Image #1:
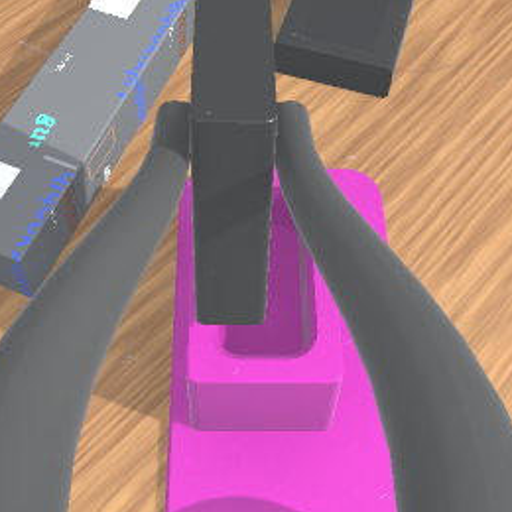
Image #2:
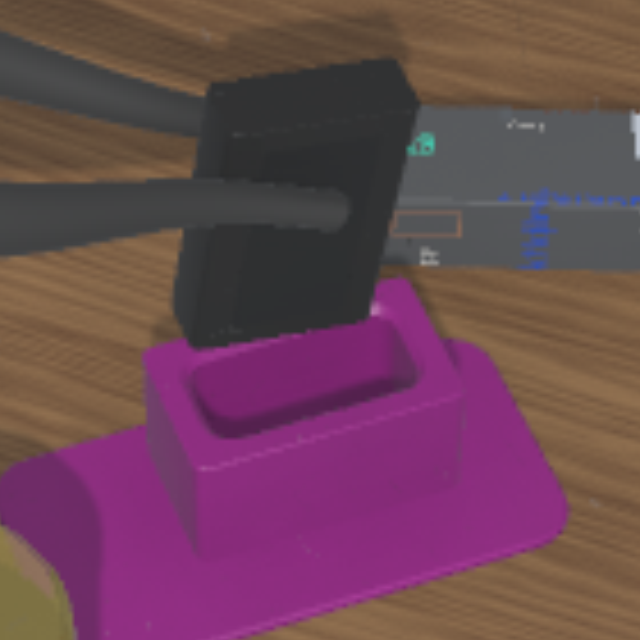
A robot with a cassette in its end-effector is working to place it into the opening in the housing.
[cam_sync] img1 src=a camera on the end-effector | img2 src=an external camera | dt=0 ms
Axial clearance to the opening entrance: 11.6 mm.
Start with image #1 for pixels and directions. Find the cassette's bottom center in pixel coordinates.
(230, 251)

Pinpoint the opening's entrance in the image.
(262, 261)

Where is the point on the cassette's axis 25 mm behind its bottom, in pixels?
(231, 170)

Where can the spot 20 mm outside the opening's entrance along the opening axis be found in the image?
(264, 213)

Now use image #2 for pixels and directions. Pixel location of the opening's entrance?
(303, 371)

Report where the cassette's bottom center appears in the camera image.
(270, 310)

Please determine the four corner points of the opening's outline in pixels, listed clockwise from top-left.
(181, 364), (387, 305), (425, 377), (216, 439)

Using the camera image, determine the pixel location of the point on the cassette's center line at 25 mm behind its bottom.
(289, 217)

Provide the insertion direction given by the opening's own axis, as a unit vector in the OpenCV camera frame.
[-0.01, 0.56, 0.83]

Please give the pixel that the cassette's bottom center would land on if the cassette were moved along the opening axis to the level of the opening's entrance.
(270, 350)

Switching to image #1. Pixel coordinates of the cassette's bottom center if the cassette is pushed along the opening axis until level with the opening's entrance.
(230, 277)

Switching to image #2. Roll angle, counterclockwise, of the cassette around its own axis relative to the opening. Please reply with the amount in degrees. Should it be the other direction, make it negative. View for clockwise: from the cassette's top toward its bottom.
0

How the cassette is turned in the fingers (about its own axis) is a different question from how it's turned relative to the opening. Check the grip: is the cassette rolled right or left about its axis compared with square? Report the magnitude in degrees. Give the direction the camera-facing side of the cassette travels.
0 deg

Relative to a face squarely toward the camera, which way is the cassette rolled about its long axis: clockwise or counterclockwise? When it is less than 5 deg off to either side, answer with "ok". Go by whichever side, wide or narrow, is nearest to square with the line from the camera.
Counterclockwise

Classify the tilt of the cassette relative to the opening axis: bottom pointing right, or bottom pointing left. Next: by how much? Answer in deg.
9 deg left

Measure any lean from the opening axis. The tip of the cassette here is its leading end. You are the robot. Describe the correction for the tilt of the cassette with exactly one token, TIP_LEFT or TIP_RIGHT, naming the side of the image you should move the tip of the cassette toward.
TIP_RIGHT

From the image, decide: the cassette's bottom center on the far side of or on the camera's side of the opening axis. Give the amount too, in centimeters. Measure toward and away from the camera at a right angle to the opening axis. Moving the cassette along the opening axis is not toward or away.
0.52 cm to the far side

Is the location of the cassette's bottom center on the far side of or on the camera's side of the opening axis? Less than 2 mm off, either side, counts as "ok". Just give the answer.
Far side

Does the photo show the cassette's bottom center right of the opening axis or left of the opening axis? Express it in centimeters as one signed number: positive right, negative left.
-0.64

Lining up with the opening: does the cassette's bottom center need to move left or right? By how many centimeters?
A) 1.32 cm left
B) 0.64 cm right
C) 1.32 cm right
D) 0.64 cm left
B

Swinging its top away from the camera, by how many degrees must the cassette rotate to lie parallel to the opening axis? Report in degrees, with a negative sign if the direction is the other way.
-3

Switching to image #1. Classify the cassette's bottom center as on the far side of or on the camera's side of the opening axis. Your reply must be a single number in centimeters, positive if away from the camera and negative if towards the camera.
-0.44

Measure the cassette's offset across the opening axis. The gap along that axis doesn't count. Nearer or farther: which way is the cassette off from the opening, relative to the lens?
Nearer
